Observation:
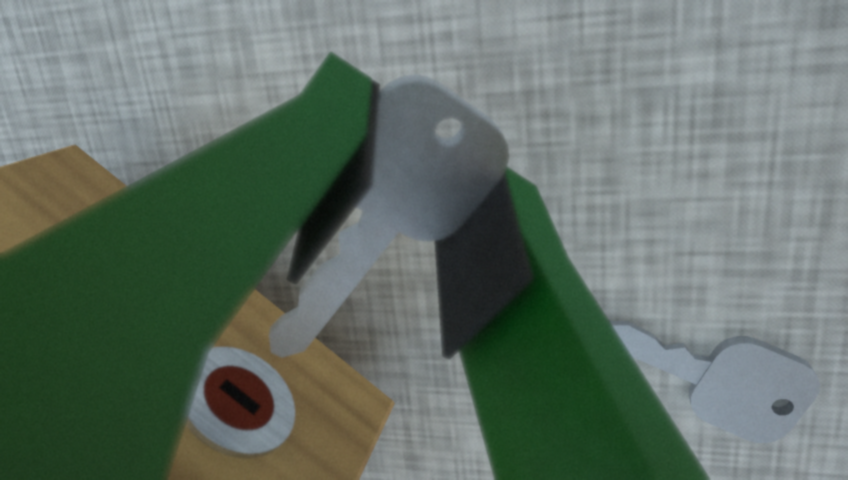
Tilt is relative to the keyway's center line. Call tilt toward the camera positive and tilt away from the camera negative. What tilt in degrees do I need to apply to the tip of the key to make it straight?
-3°
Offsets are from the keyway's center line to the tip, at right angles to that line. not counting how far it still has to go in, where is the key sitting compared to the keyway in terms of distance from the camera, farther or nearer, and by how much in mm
farther, 2 mm
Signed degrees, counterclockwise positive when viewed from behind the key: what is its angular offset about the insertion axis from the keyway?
+21
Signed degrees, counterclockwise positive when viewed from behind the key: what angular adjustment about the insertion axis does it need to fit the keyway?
-21
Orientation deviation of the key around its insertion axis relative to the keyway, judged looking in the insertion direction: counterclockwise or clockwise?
counterclockwise
